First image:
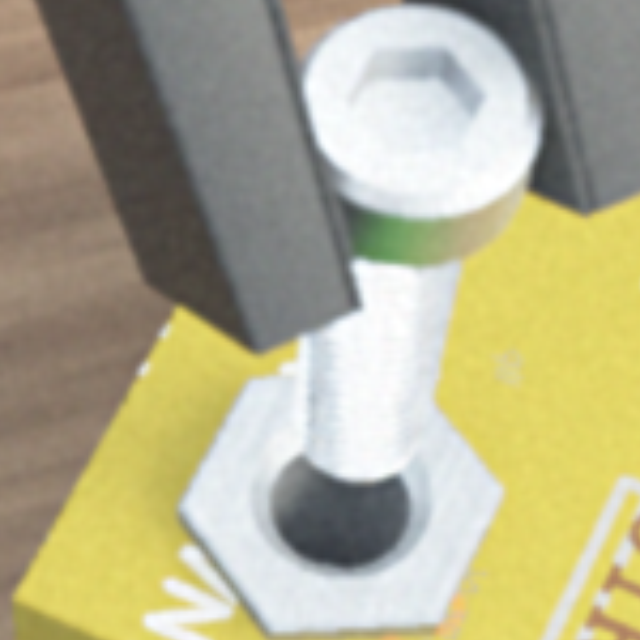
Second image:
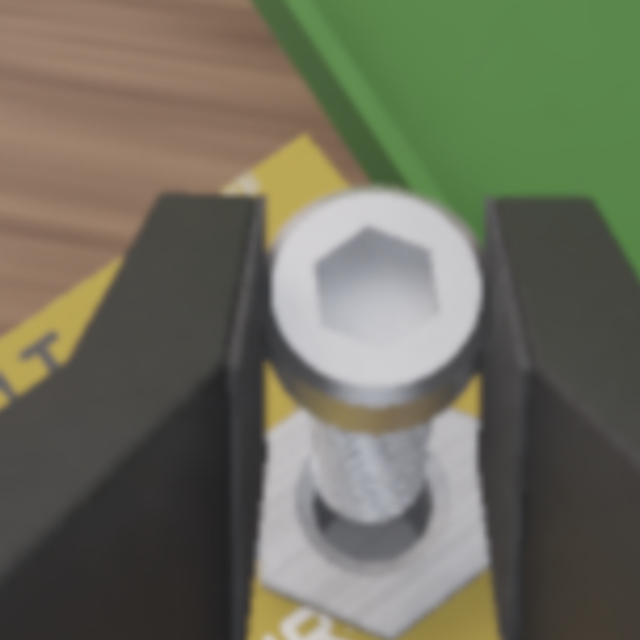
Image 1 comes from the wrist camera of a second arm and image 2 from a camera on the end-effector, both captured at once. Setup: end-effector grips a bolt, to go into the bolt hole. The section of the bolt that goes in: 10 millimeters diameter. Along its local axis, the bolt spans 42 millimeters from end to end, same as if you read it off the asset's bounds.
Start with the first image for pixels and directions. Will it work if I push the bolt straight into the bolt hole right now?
Yes. It's lined up and straight, so slide it straight in.
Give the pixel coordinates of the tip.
[357, 424]
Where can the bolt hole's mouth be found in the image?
[341, 495]
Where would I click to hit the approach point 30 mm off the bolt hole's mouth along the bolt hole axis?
[377, 298]
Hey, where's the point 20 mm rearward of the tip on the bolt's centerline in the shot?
[382, 286]
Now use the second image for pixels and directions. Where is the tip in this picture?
[369, 467]
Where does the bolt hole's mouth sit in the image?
[373, 498]
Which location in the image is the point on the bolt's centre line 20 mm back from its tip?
[372, 394]
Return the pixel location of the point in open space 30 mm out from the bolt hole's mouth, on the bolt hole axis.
[377, 395]
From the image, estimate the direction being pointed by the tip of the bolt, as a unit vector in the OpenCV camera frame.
[0.00, 0.39, 0.92]
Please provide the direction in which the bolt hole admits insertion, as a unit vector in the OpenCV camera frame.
[0.00, 0.39, 0.92]
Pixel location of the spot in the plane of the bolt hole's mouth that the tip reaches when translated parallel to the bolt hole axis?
[368, 501]
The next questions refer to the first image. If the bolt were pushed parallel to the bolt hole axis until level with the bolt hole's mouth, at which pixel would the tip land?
[345, 491]
